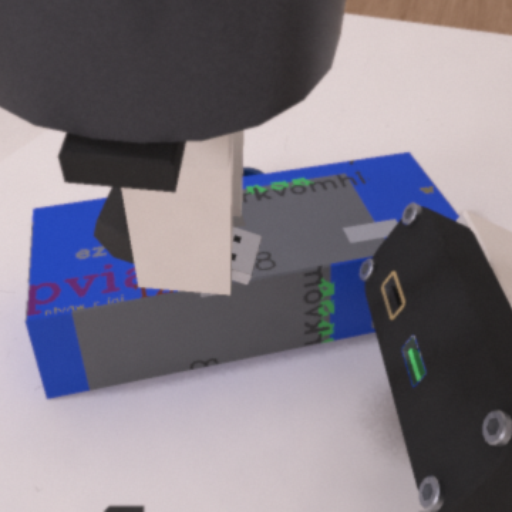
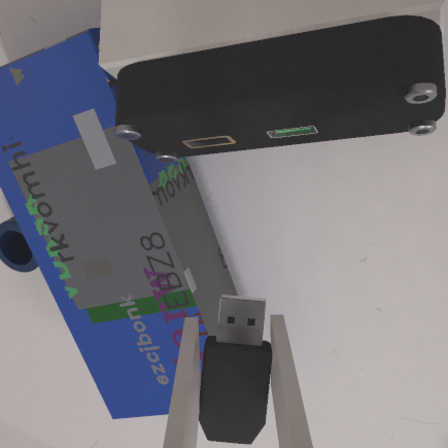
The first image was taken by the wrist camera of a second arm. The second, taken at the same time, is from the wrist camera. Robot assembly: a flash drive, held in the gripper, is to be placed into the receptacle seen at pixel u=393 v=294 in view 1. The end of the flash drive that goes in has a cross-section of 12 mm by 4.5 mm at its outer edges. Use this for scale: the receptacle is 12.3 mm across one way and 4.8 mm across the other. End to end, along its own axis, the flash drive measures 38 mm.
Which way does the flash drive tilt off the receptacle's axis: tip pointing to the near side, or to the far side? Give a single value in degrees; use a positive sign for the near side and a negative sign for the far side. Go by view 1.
14

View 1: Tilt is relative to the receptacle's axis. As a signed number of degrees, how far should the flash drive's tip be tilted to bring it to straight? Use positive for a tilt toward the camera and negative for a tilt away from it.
-14°

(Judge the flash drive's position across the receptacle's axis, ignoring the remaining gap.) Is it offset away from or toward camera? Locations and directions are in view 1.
Toward

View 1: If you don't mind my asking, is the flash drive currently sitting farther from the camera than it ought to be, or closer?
closer

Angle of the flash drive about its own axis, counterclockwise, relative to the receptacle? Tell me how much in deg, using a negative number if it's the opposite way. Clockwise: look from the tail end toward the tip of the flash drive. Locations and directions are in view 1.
-20

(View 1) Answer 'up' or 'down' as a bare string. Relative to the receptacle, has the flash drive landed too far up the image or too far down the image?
down

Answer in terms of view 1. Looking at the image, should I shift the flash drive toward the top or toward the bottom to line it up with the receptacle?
Shift it toward the top of the image.
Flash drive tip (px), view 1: (254, 260)
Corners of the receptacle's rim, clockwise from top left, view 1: (393, 274), (402, 304), (392, 316), (383, 286)
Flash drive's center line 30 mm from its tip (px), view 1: (134, 220)
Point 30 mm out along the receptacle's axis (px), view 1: (299, 256)
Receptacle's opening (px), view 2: (208, 142)
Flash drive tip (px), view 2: (243, 297)
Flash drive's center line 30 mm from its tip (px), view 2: (232, 409)
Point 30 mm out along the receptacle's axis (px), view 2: (207, 246)
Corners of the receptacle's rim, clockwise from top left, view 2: (185, 141), (226, 136), (232, 142), (192, 147)
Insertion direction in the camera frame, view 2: [0.00, -0.99, 0.17]
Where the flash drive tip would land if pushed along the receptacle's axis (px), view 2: (242, 137)
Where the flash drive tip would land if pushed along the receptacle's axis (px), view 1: (402, 319)
